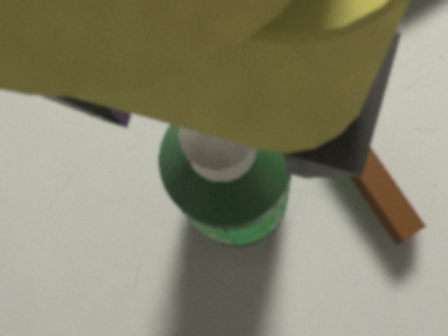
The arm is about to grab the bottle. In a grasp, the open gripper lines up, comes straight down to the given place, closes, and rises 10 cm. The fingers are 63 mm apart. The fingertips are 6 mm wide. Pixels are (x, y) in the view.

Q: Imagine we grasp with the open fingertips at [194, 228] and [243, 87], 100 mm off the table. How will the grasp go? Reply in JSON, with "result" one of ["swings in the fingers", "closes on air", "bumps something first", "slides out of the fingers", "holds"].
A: {"result": "holds"}
